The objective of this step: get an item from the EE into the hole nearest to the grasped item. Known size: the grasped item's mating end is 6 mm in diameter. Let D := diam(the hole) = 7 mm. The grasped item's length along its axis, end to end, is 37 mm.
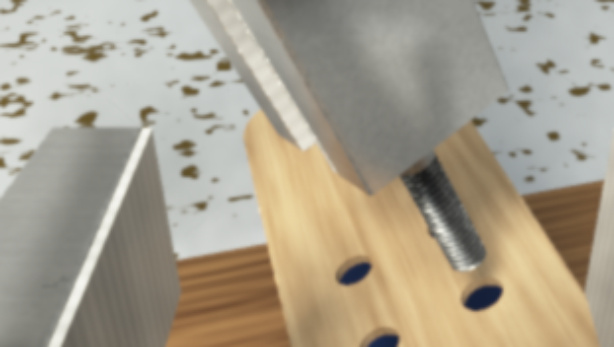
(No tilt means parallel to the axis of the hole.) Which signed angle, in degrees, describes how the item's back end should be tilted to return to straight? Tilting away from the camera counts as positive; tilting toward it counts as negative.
-5°
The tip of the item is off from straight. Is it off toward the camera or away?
toward
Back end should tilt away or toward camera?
toward
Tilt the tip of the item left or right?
Left
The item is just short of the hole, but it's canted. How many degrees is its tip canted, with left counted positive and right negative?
-2°
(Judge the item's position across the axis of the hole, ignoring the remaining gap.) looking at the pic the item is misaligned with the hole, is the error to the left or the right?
to the right
